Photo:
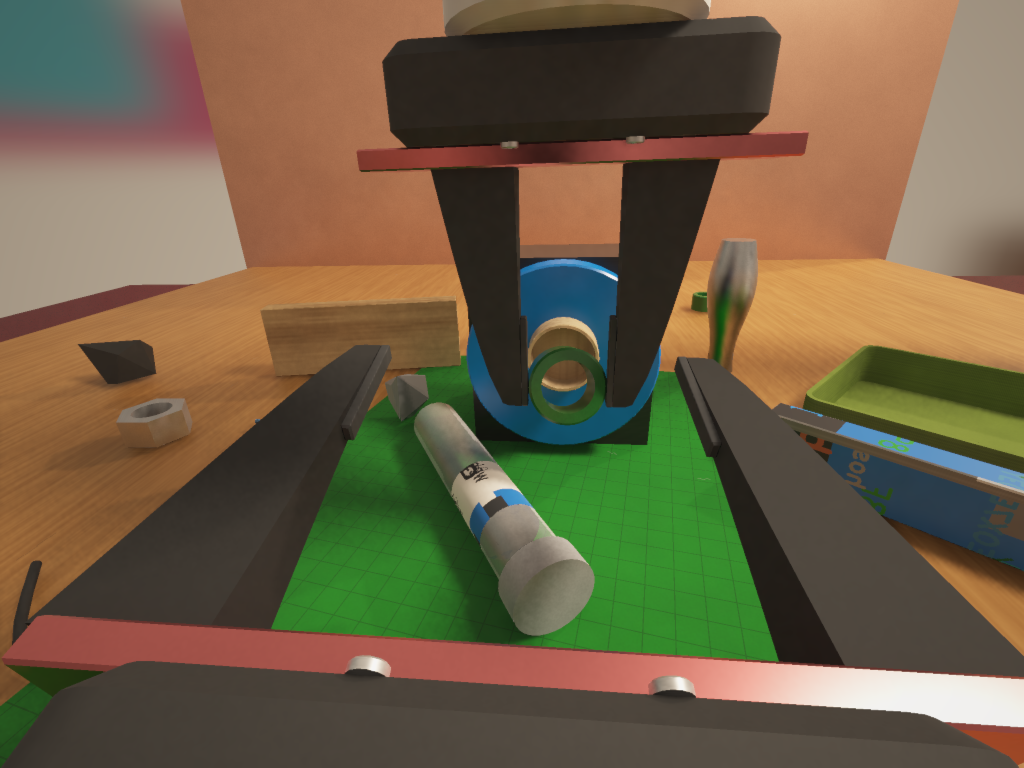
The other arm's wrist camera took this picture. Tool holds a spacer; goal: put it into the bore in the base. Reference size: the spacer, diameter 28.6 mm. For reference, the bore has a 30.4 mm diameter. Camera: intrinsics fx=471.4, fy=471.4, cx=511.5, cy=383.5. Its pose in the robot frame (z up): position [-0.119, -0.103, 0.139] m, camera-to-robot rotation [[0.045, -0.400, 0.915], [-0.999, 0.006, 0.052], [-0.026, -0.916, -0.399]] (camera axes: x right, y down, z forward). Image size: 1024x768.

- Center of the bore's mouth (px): (562, 359)
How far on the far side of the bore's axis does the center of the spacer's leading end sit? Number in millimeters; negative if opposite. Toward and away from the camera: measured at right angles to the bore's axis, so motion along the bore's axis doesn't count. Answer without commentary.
-3.6
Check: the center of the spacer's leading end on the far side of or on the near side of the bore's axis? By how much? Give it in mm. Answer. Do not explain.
3.6 mm to the near side
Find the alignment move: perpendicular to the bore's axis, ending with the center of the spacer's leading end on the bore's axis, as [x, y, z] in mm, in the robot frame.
[0.0, -0.1, -3.6]
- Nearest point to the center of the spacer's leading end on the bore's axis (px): (562, 390)
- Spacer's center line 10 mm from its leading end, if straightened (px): (562, 392)
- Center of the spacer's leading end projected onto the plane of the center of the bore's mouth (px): (562, 351)
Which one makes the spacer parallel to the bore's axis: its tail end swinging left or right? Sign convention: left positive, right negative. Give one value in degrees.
+7
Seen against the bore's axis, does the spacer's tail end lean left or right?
Right
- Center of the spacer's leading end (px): (562, 381)
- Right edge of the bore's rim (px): (595, 359)
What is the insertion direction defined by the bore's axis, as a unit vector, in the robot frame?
[1.00, -0.06, 0.00]
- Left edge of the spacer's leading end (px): (526, 382)
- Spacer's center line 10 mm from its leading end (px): (565, 384)
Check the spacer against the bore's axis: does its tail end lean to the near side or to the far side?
Near side
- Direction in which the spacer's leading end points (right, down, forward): [-0.02, -0.12, 0.99]
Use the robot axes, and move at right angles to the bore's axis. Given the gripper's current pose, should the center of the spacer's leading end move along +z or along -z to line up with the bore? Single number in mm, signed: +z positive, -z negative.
-3.6
